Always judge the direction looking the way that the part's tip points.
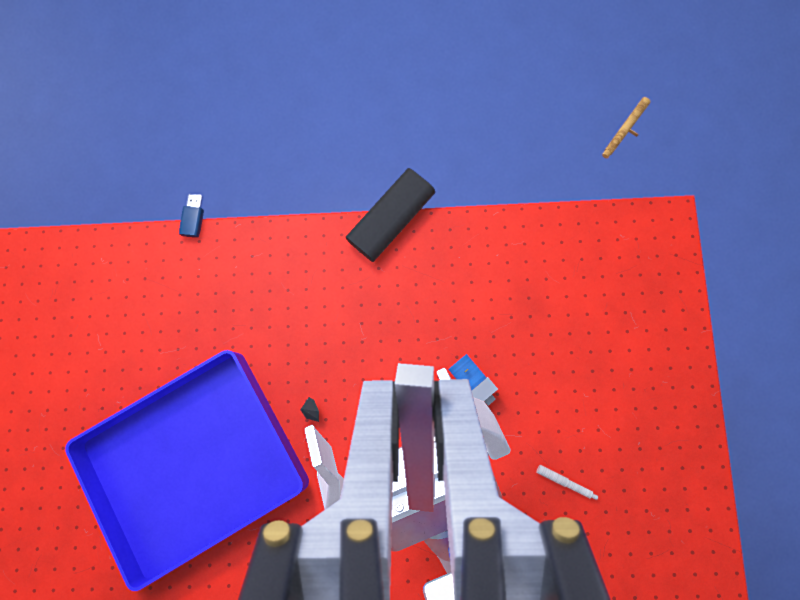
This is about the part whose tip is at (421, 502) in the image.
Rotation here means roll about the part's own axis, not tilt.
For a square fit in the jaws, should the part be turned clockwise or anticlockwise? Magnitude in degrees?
8° anticlockwise

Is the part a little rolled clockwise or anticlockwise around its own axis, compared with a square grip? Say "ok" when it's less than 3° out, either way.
Clockwise
